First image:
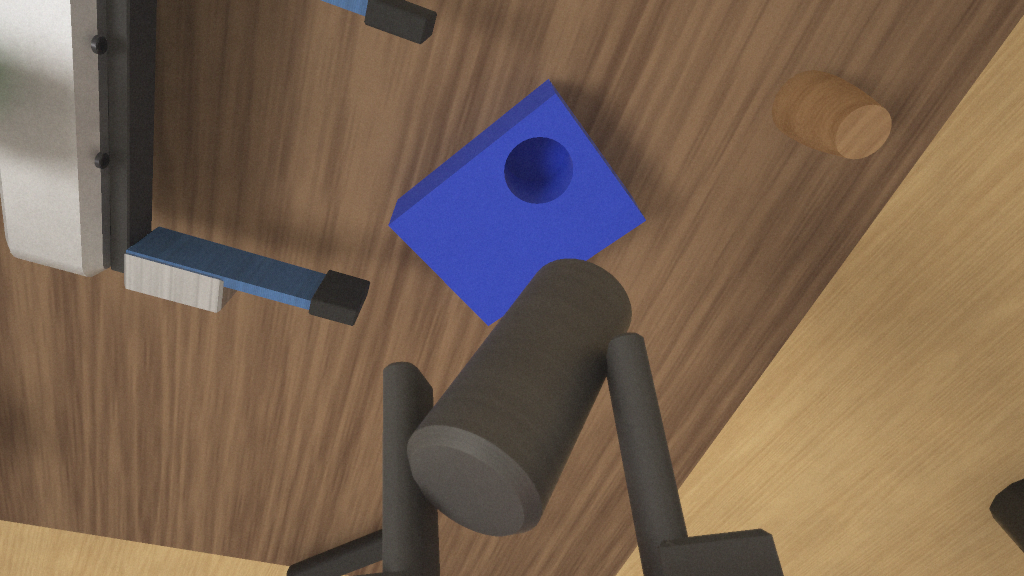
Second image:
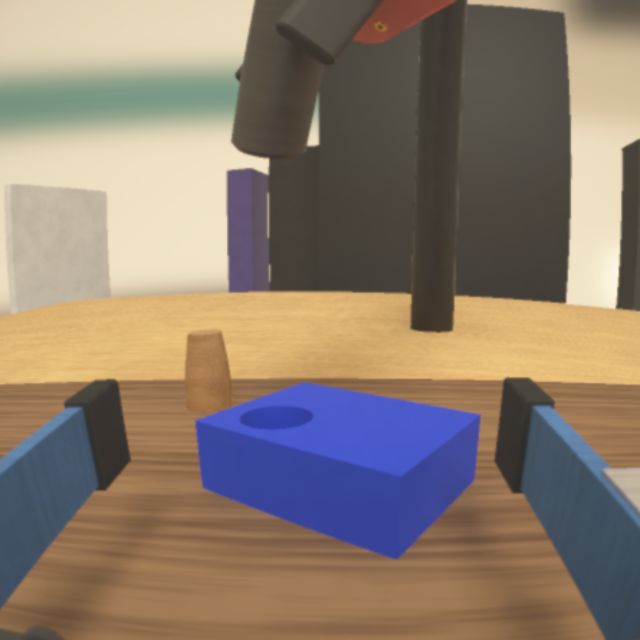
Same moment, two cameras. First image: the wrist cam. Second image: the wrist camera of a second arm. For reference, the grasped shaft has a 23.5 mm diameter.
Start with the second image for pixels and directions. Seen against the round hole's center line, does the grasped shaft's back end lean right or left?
Right
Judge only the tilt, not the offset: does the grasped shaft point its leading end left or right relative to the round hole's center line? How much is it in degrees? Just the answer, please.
9° left
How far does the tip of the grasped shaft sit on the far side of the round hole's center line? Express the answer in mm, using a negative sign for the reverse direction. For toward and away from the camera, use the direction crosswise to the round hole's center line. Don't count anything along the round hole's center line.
2.6
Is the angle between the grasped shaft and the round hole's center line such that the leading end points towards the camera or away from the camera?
Away
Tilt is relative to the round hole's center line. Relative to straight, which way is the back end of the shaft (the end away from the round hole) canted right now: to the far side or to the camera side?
Camera side
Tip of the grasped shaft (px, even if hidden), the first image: (582, 300)
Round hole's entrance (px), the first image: (538, 171)
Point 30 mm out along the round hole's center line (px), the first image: (546, 204)
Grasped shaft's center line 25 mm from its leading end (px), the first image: (538, 371)
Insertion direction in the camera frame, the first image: [-0.04, -0.51, 0.86]
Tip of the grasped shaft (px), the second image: (267, 150)
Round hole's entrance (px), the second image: (276, 416)
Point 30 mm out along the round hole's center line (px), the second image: (273, 326)
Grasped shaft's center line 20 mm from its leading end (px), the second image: (278, 90)
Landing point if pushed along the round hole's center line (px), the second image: (273, 414)
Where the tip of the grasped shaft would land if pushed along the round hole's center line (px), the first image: (546, 169)
